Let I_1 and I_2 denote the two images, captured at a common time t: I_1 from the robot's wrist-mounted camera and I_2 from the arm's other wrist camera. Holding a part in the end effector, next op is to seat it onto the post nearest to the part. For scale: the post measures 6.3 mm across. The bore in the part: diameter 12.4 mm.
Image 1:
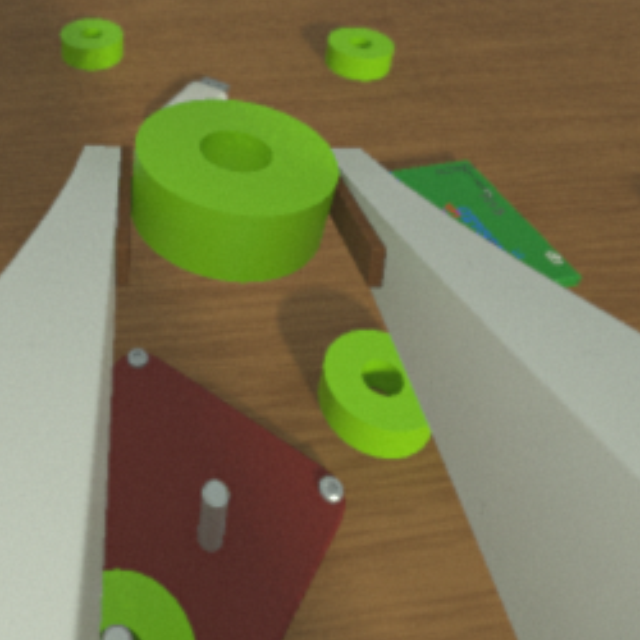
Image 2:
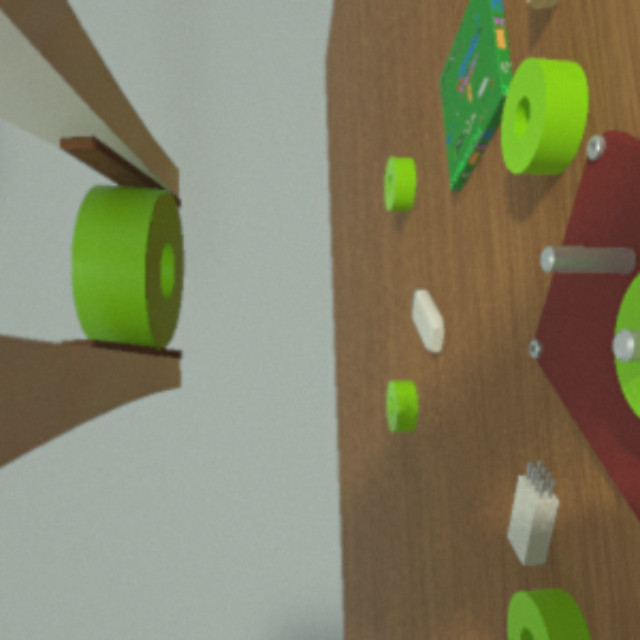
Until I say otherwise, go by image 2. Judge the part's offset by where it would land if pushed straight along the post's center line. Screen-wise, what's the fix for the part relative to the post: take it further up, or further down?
Take it further up on the screen.
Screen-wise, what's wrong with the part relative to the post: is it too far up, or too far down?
It's too far down on the screen.
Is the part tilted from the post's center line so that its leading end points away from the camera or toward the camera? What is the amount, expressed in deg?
toward, 4 deg
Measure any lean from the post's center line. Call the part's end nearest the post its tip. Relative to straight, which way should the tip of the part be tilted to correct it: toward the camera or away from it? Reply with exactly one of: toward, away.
away
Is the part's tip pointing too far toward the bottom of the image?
Yes
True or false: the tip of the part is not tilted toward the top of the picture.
True
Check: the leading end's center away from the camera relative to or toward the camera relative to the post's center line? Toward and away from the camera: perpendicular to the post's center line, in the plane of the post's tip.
away
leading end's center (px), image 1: [224, 213]
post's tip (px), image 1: [215, 491]
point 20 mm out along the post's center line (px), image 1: [221, 443]
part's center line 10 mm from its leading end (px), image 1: [233, 167]
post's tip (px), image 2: [544, 259]
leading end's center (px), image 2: [167, 271]
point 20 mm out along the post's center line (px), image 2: [465, 257]
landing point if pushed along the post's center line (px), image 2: [540, 276]
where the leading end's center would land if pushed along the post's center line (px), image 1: [199, 480]
